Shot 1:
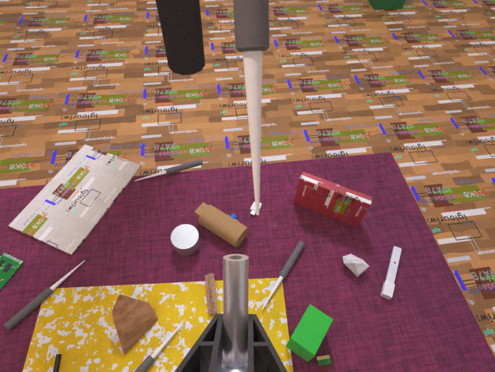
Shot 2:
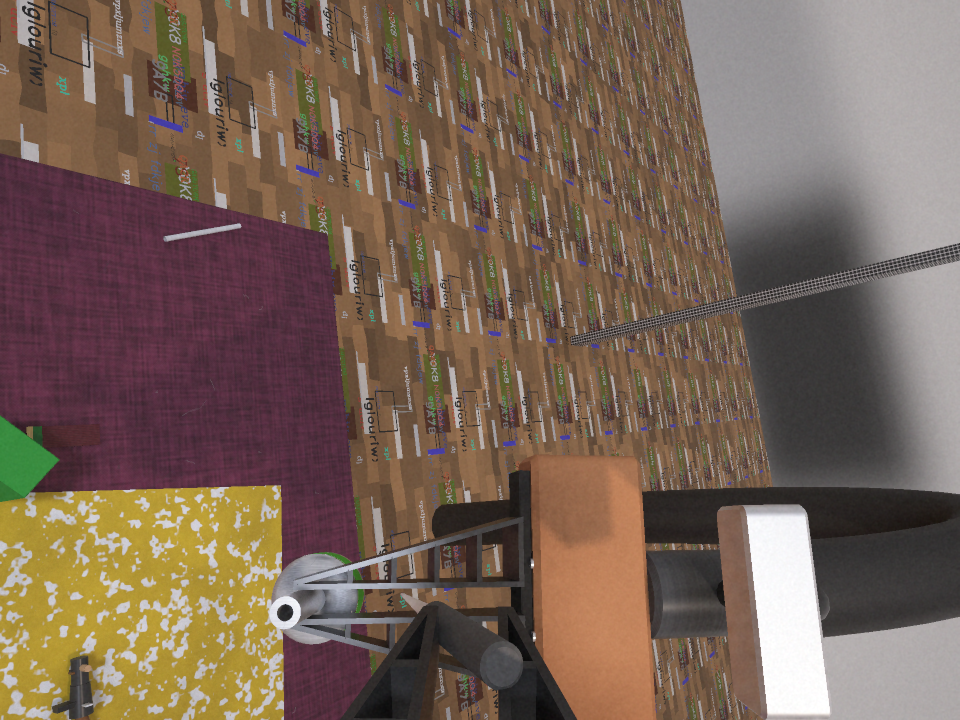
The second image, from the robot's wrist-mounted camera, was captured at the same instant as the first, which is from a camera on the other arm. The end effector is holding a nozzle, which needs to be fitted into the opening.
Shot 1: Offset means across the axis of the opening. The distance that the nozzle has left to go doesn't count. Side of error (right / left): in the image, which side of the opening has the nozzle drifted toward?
Right
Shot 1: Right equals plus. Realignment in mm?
-9 mm
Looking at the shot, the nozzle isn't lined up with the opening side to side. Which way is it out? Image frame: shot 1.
Right
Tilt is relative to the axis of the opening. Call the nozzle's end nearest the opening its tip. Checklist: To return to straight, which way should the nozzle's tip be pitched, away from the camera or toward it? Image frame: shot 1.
The tip should be pitched 16° toward the camera.
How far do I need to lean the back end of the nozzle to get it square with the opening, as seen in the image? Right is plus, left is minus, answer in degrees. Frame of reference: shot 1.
3°
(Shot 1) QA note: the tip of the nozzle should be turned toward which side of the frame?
Left
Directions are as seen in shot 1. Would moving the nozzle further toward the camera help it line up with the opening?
No
